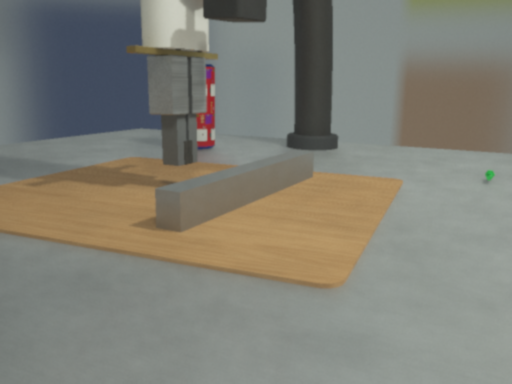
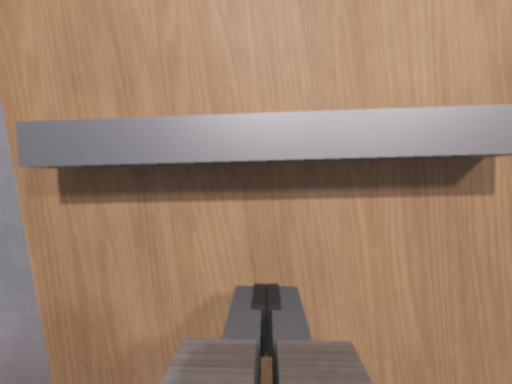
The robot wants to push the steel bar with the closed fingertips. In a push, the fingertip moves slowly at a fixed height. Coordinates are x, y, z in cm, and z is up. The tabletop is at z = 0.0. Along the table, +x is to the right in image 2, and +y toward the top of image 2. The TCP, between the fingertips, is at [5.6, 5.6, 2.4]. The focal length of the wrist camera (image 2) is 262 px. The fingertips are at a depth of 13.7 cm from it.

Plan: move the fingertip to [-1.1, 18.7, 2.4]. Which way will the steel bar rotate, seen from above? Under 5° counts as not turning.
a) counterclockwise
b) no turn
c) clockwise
c

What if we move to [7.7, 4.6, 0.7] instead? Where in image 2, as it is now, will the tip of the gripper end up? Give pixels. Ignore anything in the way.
[302, 308]

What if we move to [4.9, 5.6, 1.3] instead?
[255, 294]

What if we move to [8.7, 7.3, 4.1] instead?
[335, 286]

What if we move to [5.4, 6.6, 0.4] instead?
[263, 272]

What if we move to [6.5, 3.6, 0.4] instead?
[282, 320]
